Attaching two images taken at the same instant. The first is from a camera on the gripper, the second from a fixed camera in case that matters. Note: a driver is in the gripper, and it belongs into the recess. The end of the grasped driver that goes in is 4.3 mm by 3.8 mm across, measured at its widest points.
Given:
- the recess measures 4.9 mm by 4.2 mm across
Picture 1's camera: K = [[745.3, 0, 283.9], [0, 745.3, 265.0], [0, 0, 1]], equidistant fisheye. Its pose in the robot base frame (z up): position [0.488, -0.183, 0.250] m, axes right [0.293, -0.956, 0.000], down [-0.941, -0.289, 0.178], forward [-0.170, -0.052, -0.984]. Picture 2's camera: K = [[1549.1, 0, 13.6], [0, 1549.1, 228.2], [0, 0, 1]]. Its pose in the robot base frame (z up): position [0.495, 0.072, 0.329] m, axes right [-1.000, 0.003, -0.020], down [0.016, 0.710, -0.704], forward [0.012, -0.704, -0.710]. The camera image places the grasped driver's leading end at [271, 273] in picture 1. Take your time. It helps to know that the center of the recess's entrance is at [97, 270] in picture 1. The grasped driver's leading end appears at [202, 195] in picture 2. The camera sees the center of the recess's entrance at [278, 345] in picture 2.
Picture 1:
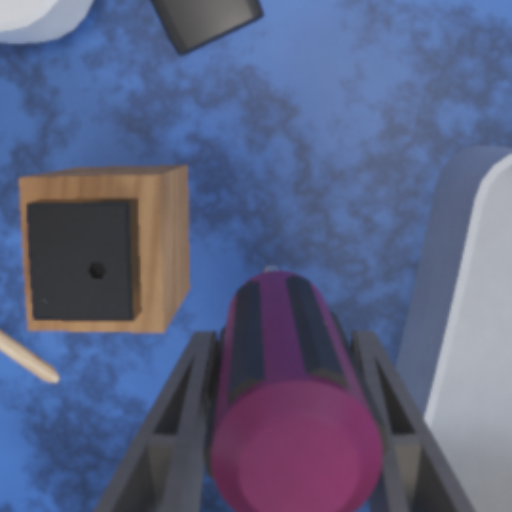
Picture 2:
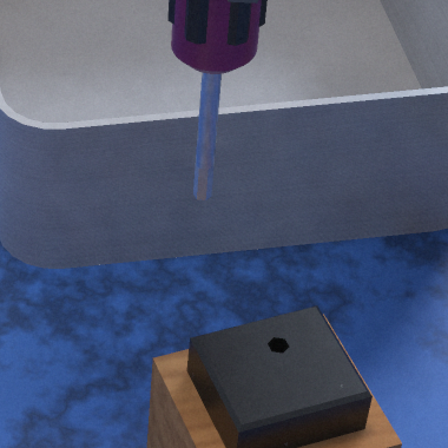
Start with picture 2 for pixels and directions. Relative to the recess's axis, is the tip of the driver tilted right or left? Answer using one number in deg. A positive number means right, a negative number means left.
1

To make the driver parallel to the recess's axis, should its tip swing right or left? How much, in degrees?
Left, 1°

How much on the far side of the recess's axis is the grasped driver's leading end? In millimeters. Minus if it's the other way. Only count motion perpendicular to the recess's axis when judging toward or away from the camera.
38.8

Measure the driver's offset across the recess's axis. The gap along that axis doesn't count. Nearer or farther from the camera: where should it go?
nearer

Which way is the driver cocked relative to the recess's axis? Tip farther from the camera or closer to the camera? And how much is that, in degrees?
Closer, 3°

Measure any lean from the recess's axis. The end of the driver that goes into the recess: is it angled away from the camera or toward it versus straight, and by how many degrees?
Toward the camera, 3°

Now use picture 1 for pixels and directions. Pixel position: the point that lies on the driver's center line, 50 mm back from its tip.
[279, 330]

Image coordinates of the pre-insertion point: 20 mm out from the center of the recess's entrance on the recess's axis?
[75, 286]

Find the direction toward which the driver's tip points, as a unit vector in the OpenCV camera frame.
[-0.04, -0.19, 0.98]

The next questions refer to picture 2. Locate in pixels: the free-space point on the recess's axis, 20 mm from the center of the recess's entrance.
[288, 283]

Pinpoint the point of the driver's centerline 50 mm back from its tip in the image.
[216, 20]

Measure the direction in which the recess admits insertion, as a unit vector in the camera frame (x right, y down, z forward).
[0.02, 0.70, 0.71]

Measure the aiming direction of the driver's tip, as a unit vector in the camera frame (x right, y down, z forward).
[0.02, 0.74, 0.68]

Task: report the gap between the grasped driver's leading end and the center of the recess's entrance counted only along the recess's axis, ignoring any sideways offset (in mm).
5.0 mm

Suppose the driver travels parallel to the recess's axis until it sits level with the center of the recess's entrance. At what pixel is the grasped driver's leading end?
[200, 210]

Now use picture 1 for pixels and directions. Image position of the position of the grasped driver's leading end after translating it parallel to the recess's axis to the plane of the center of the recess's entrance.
[271, 269]

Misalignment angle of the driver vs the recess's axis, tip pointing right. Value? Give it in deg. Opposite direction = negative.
-3

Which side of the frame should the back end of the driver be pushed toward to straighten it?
Left
